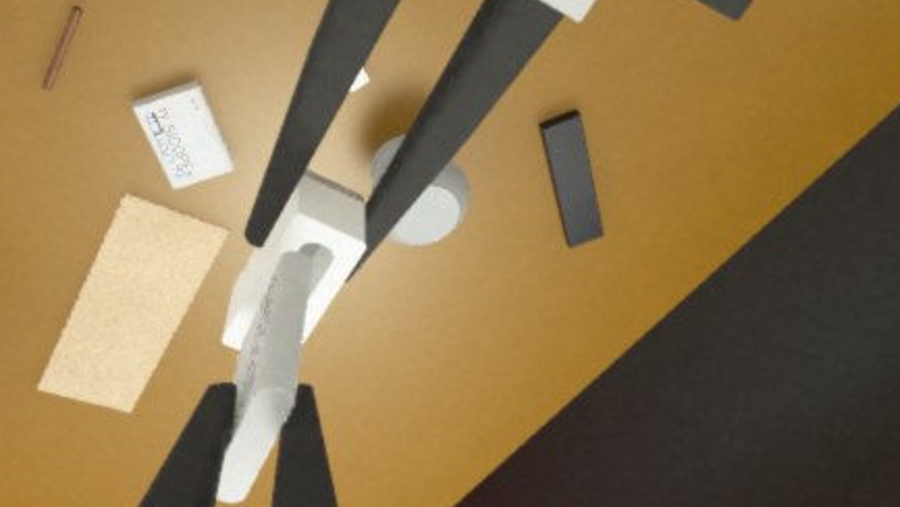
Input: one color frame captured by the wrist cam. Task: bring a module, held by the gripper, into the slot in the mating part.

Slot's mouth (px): (291, 295)
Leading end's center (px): (276, 305)
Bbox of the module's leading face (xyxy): [238, 245, 317, 360]
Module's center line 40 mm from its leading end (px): (255, 415)
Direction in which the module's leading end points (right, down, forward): [0.03, -0.56, 0.83]
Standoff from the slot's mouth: 6.7 mm
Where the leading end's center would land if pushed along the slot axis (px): (277, 289)
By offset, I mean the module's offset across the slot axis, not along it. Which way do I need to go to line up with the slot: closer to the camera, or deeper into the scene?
Deeper into the scene.
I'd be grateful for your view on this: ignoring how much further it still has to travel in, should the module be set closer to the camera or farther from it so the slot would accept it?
farther
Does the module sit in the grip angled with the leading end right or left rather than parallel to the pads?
Right
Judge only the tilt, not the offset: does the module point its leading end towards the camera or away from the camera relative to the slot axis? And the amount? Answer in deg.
Away, 2 deg
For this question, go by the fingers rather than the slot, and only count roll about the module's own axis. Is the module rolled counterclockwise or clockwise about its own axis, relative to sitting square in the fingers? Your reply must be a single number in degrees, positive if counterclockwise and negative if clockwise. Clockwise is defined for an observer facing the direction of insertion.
-22
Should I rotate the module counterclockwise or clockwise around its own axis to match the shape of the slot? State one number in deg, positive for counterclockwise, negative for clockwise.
-5
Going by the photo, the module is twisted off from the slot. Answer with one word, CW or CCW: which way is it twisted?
CCW
